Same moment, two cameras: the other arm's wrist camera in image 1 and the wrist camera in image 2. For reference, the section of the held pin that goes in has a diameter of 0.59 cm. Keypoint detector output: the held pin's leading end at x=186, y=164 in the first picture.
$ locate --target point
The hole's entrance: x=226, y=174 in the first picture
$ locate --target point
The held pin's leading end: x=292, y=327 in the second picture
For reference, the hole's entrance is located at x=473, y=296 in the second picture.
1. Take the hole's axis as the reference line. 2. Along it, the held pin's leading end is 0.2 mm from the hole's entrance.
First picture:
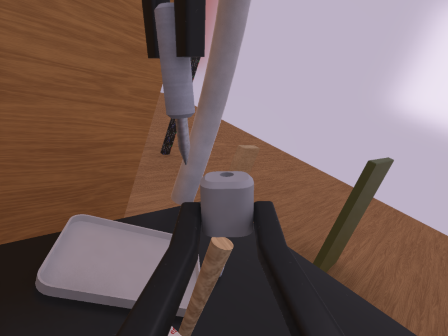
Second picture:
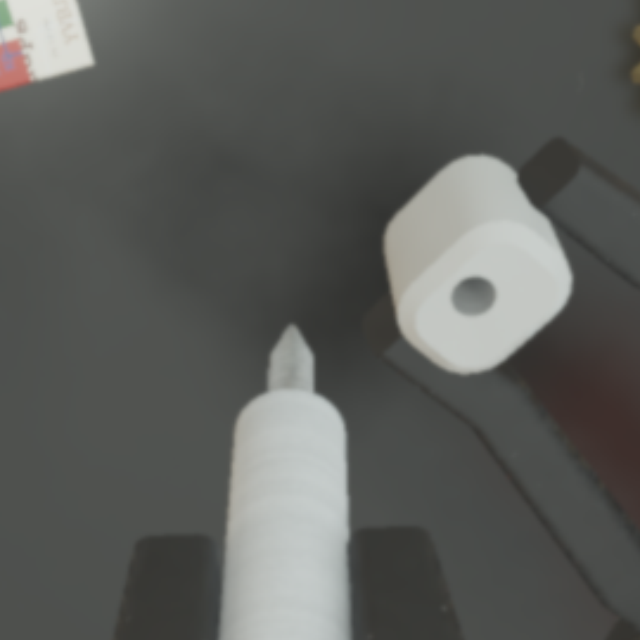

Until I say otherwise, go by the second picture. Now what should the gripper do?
Swing the held pin's tail end 2° to the right, pivoting on its tip. Move the held pin 26.0 mm to the right. Then push it straight in.
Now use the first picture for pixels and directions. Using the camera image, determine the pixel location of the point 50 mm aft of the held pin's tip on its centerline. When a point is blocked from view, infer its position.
x=175, y=60
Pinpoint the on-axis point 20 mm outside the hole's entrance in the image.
x=226, y=131
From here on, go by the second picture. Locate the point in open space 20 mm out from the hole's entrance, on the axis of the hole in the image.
x=495, y=370
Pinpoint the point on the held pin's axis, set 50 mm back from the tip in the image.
x=286, y=560
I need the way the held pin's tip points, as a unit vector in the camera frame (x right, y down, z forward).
[0.04, -0.55, 0.83]
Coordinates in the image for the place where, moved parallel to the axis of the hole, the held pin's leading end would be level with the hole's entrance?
x=292, y=326
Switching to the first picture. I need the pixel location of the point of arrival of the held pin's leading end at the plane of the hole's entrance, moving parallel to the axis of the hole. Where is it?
x=186, y=164
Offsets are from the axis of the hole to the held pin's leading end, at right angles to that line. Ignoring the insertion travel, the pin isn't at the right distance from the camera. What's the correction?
Bring it closer to the camera.
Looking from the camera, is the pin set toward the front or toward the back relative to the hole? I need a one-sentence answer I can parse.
It is set toward the back.
